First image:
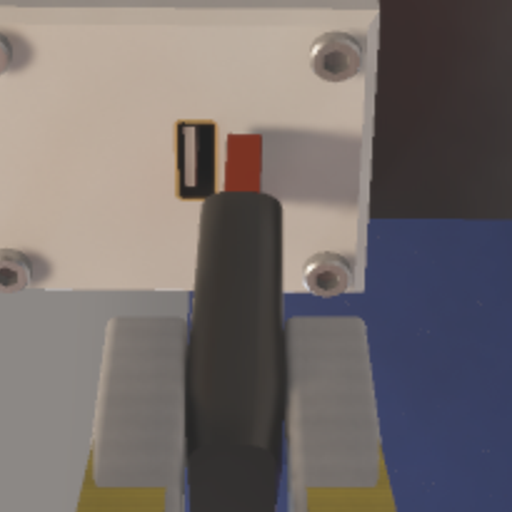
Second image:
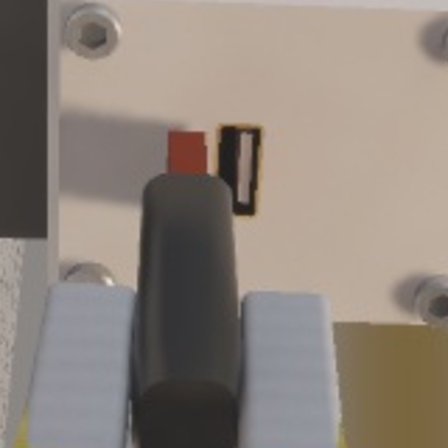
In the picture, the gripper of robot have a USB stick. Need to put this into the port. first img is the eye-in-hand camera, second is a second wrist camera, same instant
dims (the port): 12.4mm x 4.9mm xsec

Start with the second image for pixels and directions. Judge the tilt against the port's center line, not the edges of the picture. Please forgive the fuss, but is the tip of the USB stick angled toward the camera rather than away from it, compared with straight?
No
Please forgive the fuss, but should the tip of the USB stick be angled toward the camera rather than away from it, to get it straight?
Yes
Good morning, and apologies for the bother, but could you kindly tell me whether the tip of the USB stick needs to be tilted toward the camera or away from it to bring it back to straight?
Toward
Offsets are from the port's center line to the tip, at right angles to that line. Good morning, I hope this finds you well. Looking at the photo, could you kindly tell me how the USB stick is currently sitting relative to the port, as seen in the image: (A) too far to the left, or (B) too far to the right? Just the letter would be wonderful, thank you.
A
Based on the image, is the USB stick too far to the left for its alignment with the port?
Yes
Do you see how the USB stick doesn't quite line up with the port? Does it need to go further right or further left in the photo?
It needs to go further right.
